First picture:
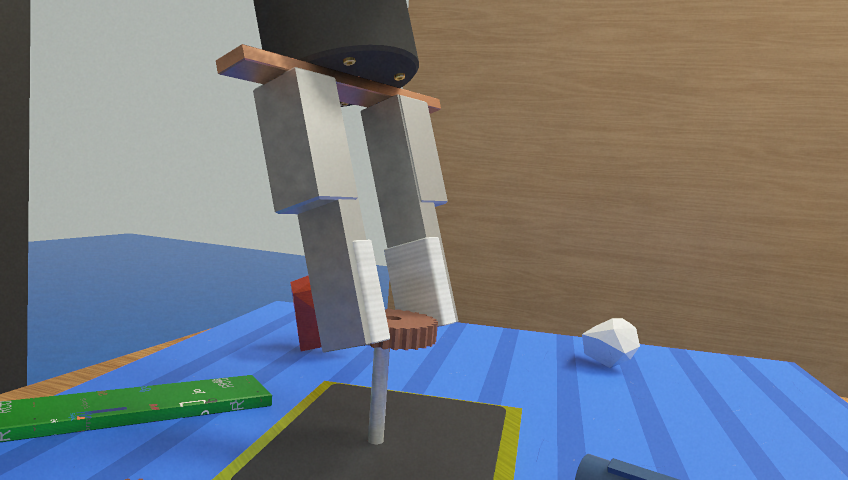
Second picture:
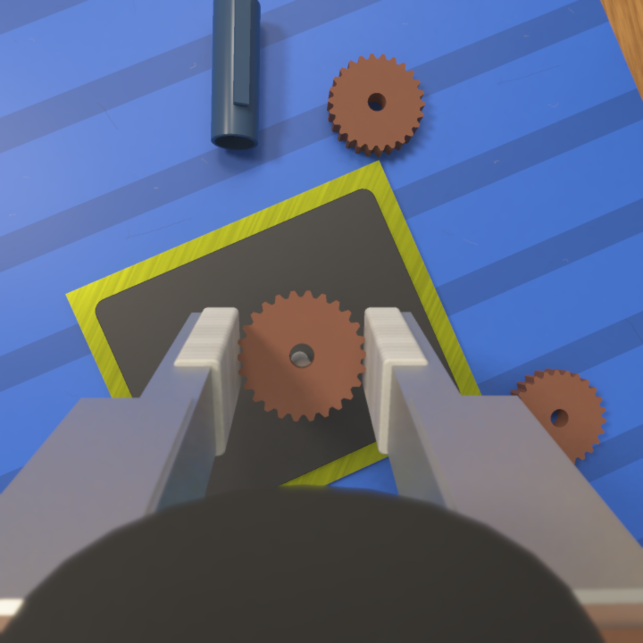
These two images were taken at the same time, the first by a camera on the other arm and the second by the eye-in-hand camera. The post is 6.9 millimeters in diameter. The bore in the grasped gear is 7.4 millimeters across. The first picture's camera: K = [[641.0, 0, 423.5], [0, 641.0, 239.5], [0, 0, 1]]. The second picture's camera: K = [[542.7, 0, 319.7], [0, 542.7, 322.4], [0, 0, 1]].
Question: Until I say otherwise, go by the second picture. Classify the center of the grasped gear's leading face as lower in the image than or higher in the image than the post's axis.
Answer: higher
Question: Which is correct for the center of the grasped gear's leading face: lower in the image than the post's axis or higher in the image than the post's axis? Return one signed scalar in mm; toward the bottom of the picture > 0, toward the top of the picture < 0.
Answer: -4.6
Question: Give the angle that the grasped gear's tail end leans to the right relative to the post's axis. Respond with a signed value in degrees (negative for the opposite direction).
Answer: -1
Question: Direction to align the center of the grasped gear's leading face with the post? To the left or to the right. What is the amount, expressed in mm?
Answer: 0.1 mm left
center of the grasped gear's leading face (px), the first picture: [391, 337]
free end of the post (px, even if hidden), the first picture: [382, 336]
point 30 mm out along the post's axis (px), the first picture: [387, 267]
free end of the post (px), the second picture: [301, 369]
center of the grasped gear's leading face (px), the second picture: [302, 354]
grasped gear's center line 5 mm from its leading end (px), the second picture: [302, 355]
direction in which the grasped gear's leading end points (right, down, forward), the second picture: [-0.03, 0.01, 1.00]
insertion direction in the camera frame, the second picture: [-0.05, 0.01, 1.00]
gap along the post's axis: 0.5 mm
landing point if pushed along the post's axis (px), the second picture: [302, 354]
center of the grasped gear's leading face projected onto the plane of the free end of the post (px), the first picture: [391, 339]
